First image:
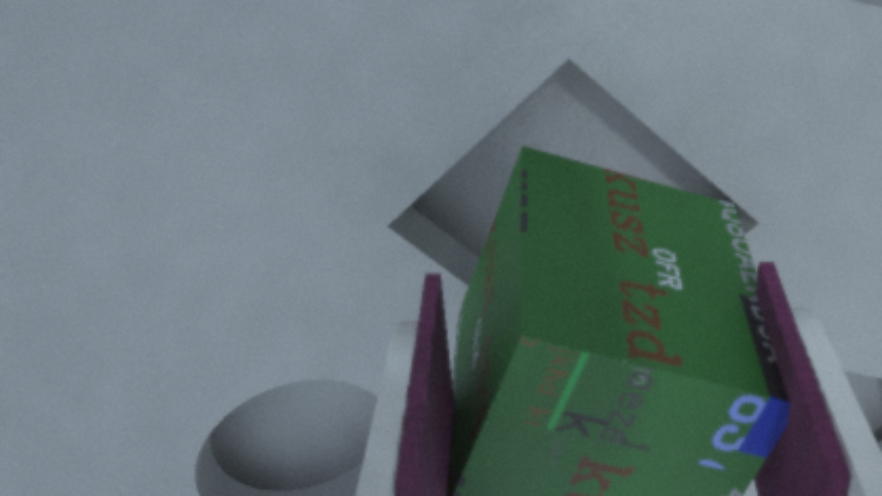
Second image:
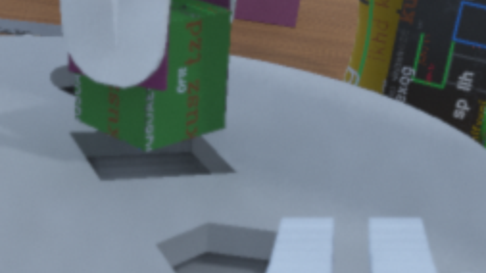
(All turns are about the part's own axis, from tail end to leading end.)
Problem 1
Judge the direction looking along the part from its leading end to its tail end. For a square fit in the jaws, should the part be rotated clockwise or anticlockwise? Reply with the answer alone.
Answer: clockwise
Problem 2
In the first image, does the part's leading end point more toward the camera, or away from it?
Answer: away
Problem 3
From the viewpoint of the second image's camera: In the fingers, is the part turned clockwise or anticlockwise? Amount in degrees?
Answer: 20.5° clockwise
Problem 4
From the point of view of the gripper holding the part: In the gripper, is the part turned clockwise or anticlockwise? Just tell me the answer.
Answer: clockwise
